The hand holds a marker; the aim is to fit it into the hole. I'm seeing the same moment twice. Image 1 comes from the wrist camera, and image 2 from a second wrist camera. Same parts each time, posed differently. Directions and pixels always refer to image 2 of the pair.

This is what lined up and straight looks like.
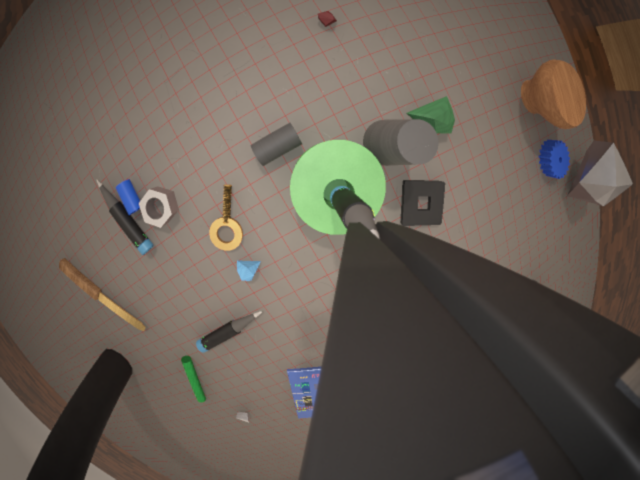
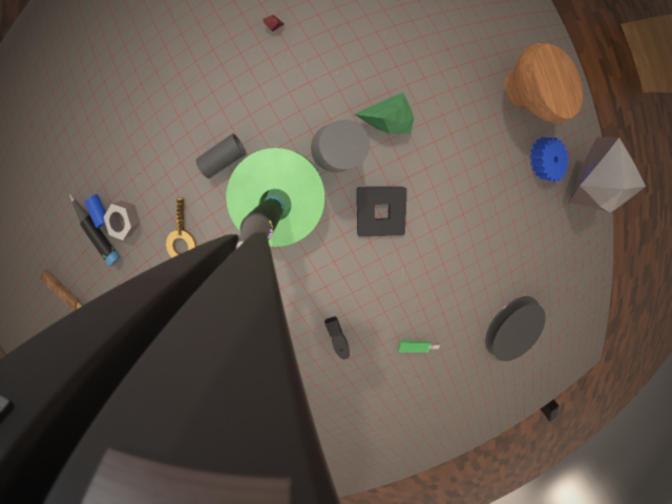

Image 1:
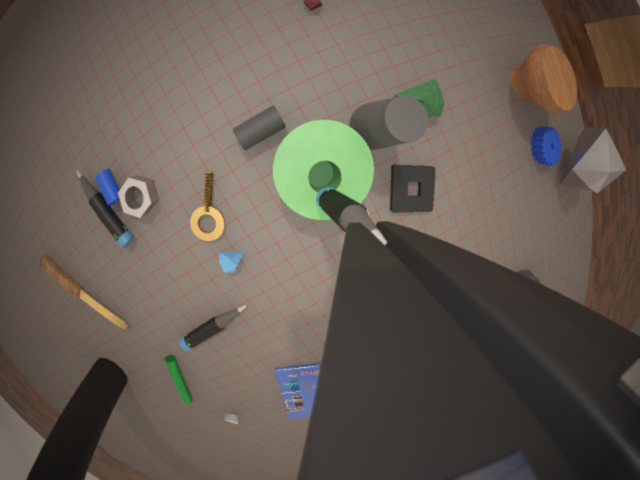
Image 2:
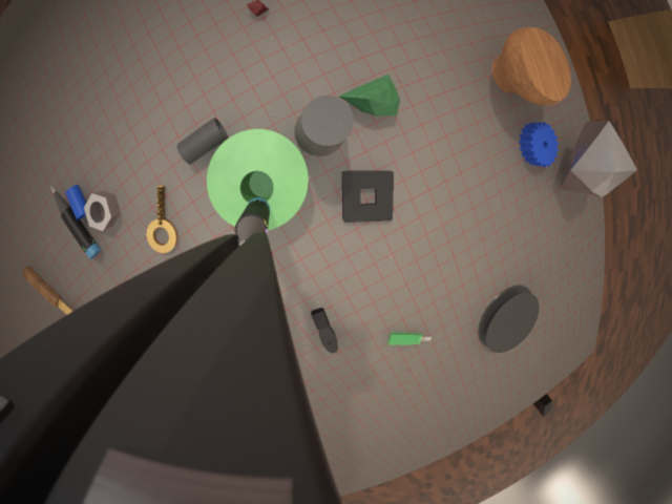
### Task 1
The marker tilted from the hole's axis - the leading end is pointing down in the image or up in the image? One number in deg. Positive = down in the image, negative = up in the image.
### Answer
0

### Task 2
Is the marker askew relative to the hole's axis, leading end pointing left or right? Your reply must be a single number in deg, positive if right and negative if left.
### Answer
-5

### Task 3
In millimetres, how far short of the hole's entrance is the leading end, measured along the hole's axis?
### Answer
Hard to tell at this size: roughly 0 to 13 mm. A closer look would help.
